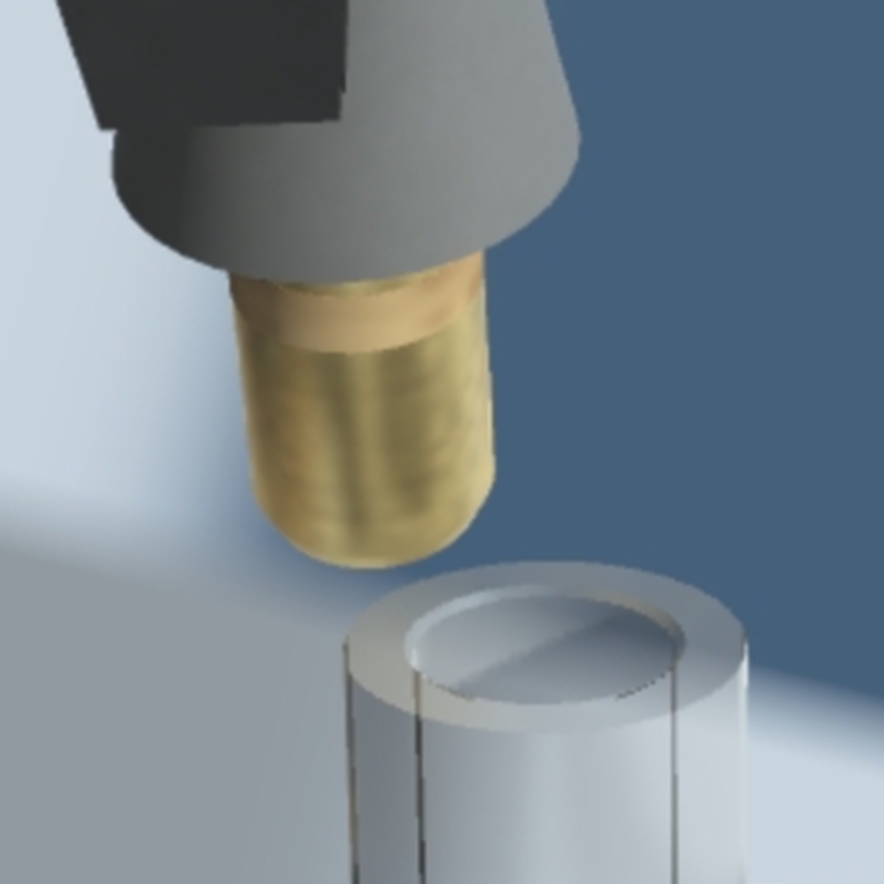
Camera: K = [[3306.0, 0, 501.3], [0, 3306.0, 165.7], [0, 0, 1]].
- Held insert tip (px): [376, 500]
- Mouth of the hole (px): [544, 642]
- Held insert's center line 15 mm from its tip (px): [350, 205]
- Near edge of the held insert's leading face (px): [376, 568]
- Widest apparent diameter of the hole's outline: 262 px
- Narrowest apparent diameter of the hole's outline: 111 px
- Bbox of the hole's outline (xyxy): [414, 588, 675, 699]
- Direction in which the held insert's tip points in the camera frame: [0.04, 0.83, 0.56]
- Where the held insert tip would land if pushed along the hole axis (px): [377, 552]
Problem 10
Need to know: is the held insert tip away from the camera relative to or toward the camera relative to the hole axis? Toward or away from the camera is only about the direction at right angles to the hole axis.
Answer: Away
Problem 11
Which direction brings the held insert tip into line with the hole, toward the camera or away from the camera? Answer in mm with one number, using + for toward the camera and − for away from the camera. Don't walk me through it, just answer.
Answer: 9.3
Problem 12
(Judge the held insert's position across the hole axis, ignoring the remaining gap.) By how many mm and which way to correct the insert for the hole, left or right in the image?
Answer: 6.7 mm right
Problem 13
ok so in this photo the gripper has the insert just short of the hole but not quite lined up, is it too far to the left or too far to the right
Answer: too far to the left
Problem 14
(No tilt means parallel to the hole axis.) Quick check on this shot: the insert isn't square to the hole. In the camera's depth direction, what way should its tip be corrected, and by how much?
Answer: Toward the camera, 18°
